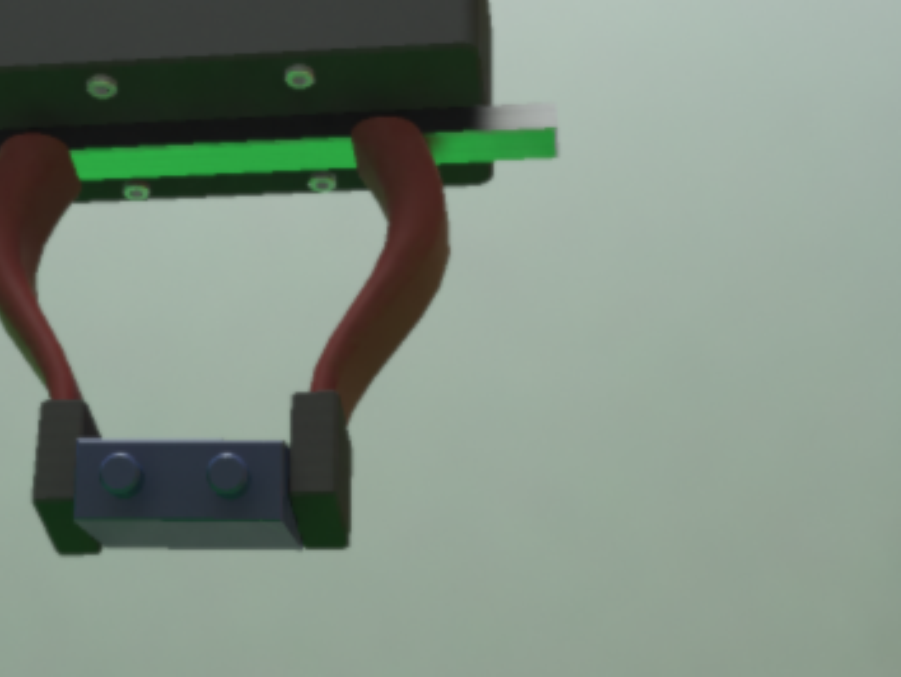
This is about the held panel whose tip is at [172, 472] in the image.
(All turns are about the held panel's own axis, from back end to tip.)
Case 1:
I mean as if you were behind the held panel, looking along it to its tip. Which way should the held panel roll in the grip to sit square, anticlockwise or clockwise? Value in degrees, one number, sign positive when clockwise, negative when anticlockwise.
2
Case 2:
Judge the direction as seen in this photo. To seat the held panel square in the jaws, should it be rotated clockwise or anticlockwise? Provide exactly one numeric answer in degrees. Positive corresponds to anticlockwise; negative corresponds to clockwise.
2
